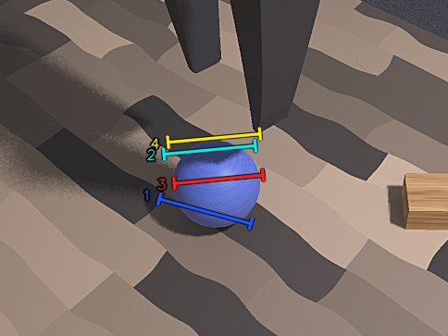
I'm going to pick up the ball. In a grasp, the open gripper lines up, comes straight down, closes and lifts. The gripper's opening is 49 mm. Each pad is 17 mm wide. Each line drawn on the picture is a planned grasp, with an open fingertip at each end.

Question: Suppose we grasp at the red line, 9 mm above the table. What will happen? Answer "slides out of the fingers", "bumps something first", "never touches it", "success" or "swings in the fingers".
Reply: success
